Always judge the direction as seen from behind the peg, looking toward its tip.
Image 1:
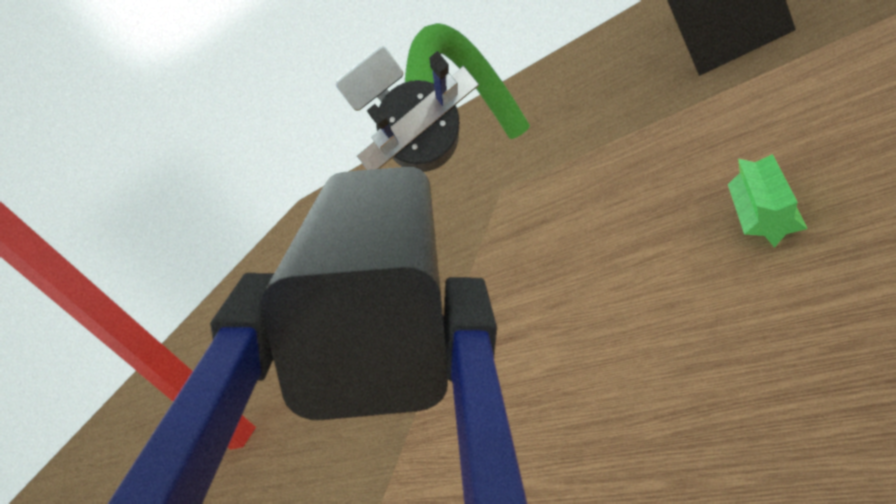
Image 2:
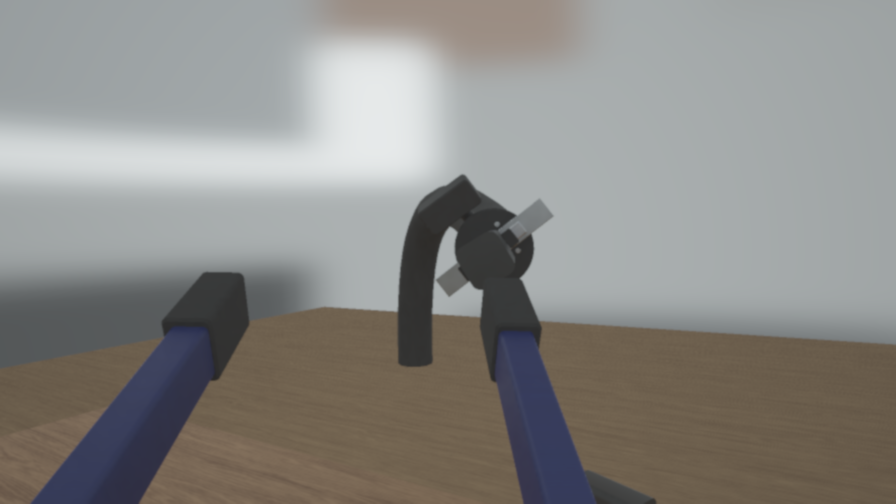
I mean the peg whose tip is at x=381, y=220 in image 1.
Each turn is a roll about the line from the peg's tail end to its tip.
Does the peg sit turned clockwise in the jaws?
No

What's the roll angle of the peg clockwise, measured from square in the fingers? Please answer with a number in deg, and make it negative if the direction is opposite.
-7
